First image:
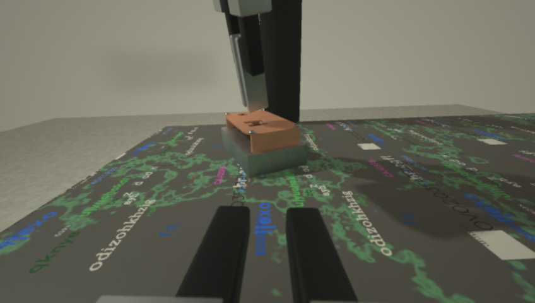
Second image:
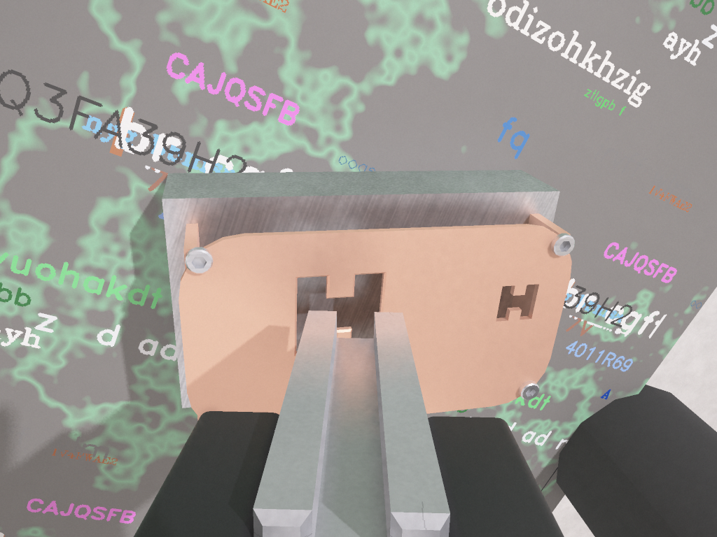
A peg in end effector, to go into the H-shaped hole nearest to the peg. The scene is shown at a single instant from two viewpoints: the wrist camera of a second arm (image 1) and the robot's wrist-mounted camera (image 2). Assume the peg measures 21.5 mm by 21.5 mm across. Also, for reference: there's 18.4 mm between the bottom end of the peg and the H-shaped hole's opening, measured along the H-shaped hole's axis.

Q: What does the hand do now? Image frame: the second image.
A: Swing the peg's back end 8.9 degrees right and 15.7 degrees away from the camera, pivoting on its tip. Then guide it straight in.
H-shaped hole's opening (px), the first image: [256, 122]
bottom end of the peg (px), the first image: [255, 106]
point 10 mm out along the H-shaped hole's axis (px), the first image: [255, 114]
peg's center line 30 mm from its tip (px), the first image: [251, 79]
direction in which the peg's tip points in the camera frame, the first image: [0.10, 0.77, 0.63]
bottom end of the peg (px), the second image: [354, 353]
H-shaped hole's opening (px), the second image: [339, 315]
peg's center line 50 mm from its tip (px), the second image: [352, 484]
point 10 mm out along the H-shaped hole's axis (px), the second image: [348, 335]
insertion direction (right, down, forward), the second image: [-0.22, -0.43, 0.88]
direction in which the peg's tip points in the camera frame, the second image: [0.01, -0.24, 0.97]
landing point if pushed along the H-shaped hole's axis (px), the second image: [338, 314]
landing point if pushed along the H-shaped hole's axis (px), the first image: [256, 122]
